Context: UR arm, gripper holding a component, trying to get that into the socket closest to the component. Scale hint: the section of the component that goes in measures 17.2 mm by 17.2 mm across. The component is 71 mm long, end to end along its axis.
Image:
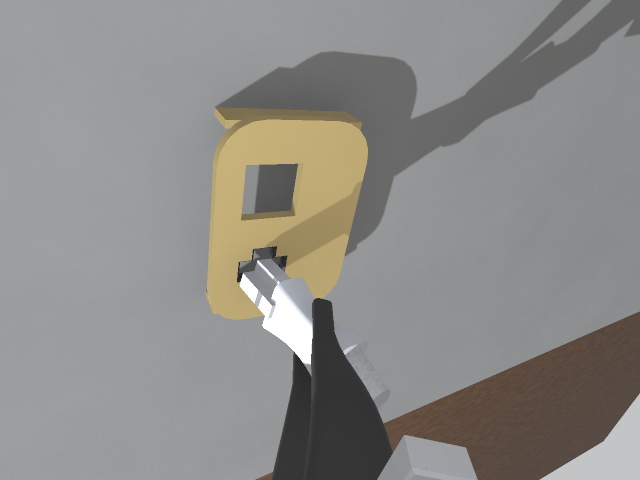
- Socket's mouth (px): [262, 268]
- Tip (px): [258, 275]
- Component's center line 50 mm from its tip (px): [335, 359]
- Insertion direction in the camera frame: [-0.44, -0.53, 0.72]
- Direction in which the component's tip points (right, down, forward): [-0.61, -0.53, 0.59]
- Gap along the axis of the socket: 4.8 mm
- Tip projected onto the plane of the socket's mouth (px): [254, 269]
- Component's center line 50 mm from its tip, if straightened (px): [310, 365]
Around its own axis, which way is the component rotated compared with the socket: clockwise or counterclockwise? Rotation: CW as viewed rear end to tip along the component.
Clockwise
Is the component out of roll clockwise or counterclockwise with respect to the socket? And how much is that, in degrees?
Clockwise, 9°
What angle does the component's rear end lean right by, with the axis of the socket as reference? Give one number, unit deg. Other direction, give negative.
10
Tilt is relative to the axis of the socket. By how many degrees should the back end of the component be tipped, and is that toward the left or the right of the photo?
10°, toward the left.
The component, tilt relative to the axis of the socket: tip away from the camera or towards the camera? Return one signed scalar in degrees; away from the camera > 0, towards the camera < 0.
-8
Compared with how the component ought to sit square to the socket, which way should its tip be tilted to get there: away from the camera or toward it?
Away from the camera
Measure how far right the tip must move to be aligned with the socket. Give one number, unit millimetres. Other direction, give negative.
2.9
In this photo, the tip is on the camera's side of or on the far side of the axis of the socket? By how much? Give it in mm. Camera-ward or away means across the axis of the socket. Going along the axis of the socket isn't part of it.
Camera's side, 2.2 mm
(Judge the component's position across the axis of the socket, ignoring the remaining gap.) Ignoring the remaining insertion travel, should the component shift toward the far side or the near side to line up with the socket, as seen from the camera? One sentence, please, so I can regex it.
It should shift toward the far side.
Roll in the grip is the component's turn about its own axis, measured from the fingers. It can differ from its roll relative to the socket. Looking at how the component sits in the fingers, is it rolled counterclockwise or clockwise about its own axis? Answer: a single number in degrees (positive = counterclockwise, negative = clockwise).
0
